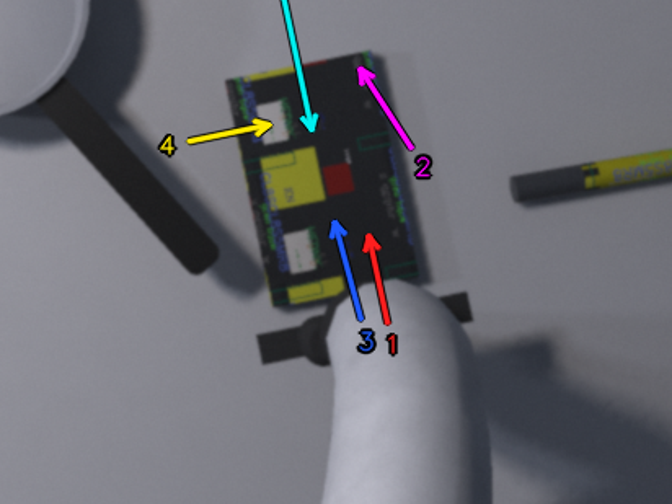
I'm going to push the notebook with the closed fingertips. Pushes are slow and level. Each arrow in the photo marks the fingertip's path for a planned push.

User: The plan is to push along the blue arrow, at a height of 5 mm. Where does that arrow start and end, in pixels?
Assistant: From (361, 318) to (334, 222)

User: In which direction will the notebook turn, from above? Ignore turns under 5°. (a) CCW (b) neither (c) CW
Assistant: b
